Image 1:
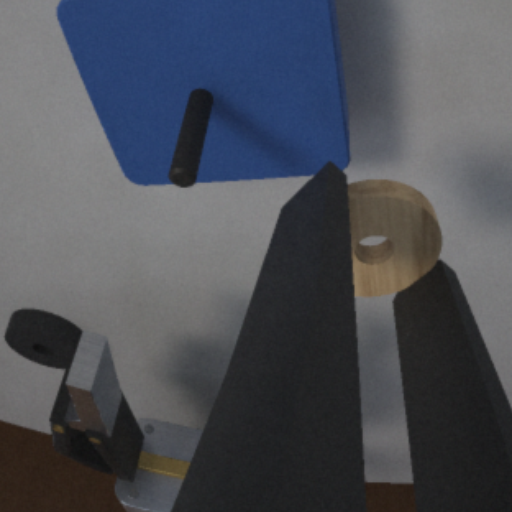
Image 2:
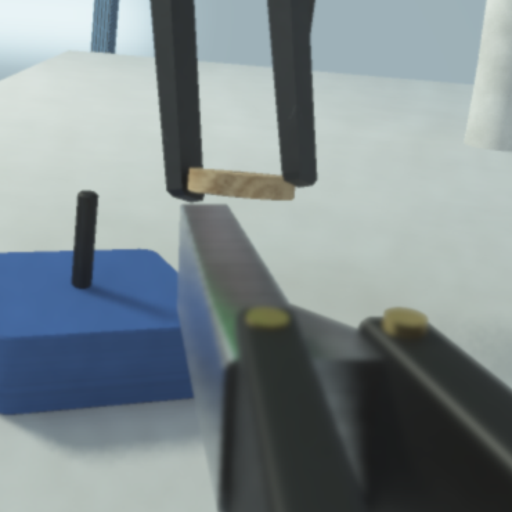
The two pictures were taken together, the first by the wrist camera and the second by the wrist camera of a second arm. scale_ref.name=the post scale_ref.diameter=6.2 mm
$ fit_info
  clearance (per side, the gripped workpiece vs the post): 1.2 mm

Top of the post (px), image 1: [181, 180]
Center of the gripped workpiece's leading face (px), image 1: [371, 231]
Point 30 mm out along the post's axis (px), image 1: [156, 297]
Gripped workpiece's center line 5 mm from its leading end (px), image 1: [373, 246]
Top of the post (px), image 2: [88, 192]
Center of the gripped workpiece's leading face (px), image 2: [240, 194]
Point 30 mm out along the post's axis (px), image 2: [95, 88]
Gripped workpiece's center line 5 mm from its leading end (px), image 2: [242, 177]
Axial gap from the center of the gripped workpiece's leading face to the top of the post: 0.0037 m
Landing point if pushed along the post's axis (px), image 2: [238, 207]
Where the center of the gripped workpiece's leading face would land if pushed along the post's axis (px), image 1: [370, 218]
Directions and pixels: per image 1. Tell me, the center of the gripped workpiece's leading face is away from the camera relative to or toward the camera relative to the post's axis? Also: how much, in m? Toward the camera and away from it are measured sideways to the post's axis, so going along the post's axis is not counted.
Away, 0.0078 m
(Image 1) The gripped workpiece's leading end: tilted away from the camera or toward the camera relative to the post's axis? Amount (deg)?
Away, 10.4°
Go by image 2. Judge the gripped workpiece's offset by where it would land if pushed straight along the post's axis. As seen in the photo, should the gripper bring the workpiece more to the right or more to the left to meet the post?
It should bring it more to the left.
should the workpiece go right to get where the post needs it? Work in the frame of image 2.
no
